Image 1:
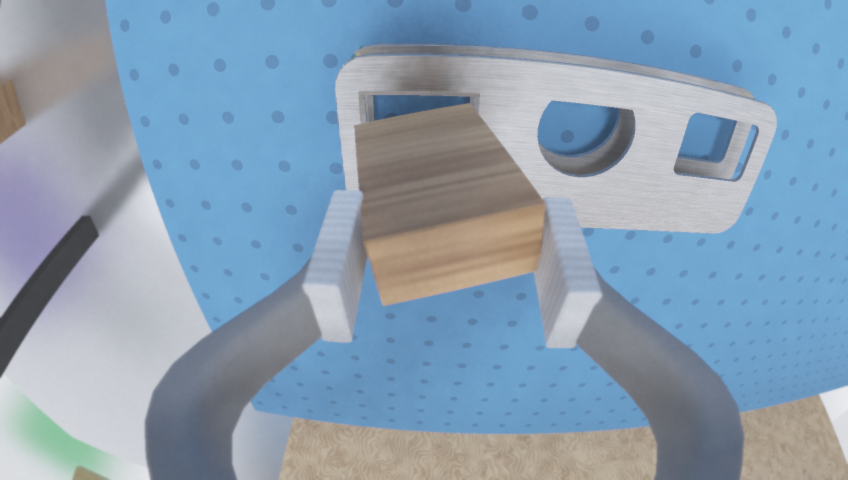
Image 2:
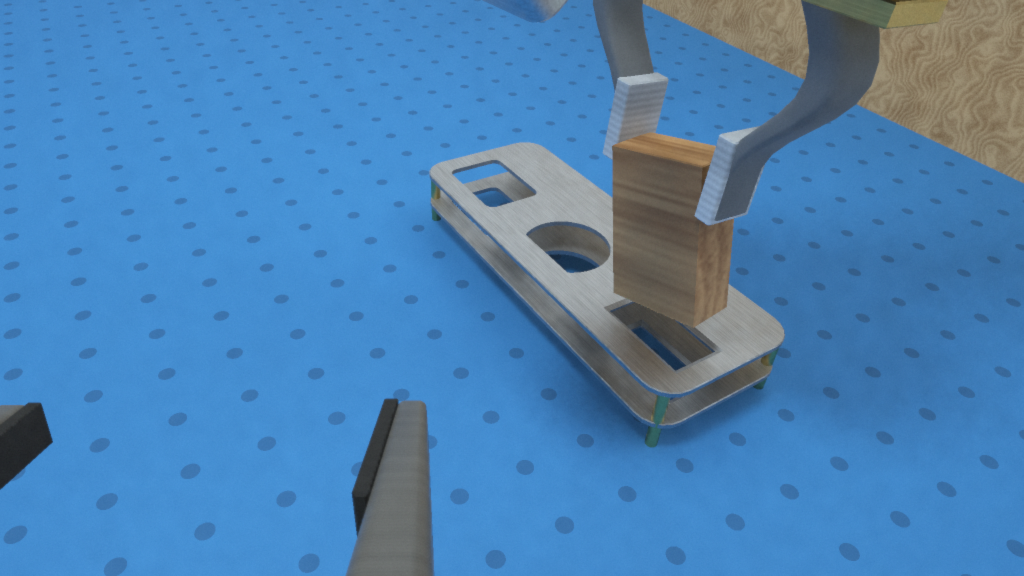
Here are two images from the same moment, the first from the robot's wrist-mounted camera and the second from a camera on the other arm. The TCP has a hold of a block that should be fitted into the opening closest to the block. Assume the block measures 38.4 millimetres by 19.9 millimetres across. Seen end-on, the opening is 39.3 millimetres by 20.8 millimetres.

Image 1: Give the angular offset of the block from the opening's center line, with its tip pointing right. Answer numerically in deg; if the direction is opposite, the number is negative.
-12
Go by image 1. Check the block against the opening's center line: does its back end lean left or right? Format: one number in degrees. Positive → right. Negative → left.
12
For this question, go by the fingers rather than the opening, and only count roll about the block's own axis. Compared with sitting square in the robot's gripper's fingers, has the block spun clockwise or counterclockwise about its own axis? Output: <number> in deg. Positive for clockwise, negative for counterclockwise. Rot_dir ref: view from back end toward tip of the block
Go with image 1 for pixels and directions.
-8
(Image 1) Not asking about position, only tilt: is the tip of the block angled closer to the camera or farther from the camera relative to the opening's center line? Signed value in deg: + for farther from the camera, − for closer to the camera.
2
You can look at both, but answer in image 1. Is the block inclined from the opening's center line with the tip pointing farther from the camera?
yes
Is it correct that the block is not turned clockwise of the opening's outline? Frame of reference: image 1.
Yes
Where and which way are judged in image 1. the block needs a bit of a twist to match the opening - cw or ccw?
cw
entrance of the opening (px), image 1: (418, 122)
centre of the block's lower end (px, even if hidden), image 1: (416, 139)
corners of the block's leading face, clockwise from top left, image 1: (355, 125), (468, 104), (472, 153), (367, 175)
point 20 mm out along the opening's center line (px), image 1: (415, 146)
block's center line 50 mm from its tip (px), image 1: (450, 229)
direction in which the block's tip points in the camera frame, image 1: [-0.17, -0.62, 0.76]
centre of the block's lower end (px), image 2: (668, 300)
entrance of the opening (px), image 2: (661, 328)
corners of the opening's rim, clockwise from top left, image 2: (610, 308), (648, 293), (715, 349), (676, 368)
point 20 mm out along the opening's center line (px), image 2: (671, 289)
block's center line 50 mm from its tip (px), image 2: (672, 176)
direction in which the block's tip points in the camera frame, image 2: [0.08, 0.88, 0.48]
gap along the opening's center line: 14.4 mm
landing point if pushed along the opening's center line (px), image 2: (661, 328)
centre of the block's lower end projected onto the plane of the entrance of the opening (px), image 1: (418, 122)
